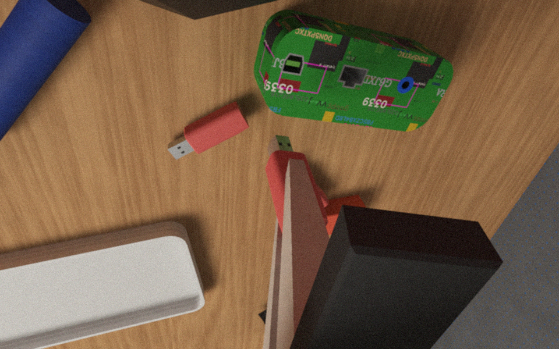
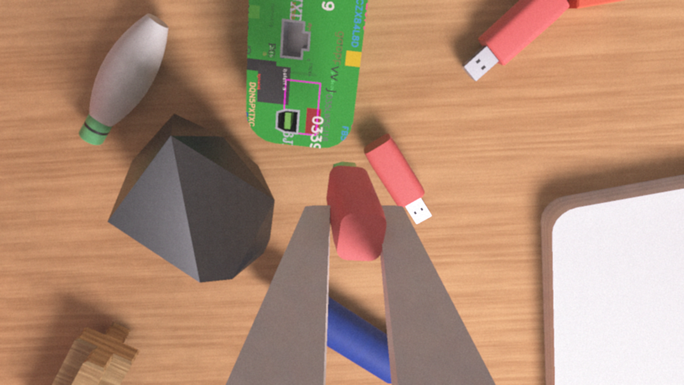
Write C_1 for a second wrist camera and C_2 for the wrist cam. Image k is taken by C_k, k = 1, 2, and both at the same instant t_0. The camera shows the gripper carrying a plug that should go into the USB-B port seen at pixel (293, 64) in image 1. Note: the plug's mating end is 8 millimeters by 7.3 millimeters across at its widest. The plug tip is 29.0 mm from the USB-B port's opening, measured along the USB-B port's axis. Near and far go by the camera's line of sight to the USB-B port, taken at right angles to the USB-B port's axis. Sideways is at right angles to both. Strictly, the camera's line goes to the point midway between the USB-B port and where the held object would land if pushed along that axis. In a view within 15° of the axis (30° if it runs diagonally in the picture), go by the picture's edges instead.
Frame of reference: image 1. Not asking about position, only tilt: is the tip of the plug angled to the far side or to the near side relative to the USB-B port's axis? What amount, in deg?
Near side, 4°

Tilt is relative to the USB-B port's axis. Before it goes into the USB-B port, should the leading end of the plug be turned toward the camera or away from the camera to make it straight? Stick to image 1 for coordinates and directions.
away

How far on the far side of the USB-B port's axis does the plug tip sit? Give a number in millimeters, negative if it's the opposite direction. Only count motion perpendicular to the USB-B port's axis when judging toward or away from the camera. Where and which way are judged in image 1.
11

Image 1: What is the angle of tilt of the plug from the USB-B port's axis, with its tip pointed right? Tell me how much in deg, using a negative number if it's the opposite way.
5

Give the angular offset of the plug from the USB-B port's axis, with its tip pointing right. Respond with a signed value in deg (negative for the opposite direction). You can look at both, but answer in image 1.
5
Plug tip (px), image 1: (279, 142)
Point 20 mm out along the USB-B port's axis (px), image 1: (307, 84)
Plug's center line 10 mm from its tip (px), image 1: (284, 158)
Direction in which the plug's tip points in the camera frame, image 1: [-0.20, -0.70, 0.68]
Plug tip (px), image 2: (342, 172)
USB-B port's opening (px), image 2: (287, 121)
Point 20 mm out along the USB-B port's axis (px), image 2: (280, 135)
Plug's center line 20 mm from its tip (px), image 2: (350, 197)
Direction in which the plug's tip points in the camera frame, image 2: [-0.11, -0.42, 0.90]
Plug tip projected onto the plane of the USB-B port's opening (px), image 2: (342, 146)
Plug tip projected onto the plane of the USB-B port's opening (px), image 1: (263, 107)

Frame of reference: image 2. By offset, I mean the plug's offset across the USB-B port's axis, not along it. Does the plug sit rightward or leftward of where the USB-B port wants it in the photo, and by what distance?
Rightward, 23 mm

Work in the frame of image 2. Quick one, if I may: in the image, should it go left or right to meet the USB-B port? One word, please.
left
